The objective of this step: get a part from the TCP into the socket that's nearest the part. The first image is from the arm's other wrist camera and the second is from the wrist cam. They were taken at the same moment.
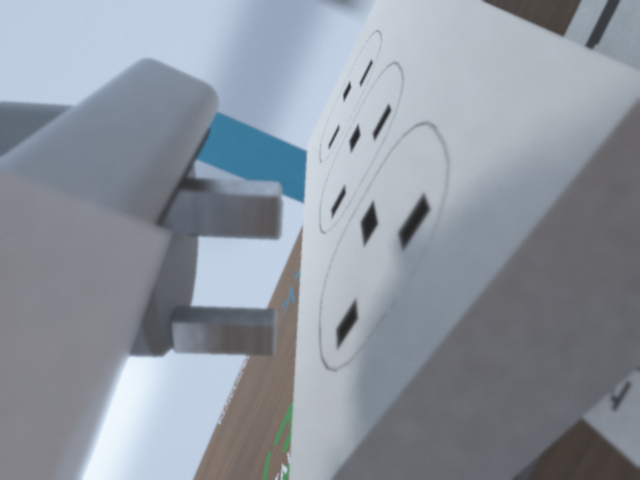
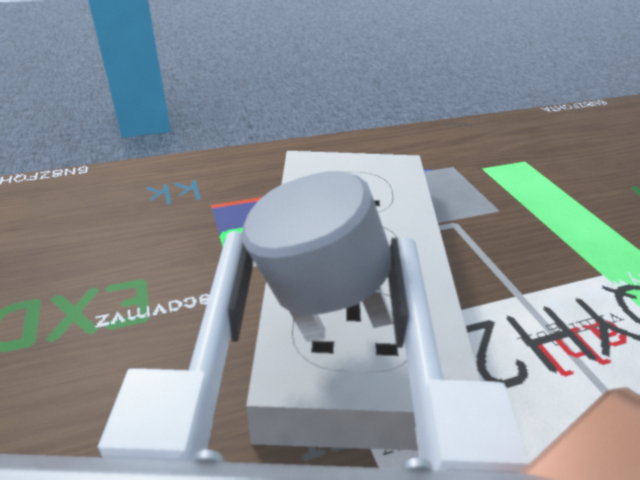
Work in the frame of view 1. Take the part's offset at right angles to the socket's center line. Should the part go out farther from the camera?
Yes
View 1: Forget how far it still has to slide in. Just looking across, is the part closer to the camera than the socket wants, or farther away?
closer
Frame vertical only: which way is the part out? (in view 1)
Toward the bottom
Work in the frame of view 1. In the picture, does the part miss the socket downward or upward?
It misses downward in the picture.
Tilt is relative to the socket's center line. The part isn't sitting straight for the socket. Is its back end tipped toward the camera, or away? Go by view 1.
Away
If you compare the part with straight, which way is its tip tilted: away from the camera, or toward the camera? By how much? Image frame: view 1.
Toward the camera, 9.0 degrees
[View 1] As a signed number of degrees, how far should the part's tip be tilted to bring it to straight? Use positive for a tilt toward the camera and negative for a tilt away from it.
-9.0°
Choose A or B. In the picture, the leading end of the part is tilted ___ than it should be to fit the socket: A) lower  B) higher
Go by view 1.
B
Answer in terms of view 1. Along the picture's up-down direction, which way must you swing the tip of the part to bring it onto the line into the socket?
Downward
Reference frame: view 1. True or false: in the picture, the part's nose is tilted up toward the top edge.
True
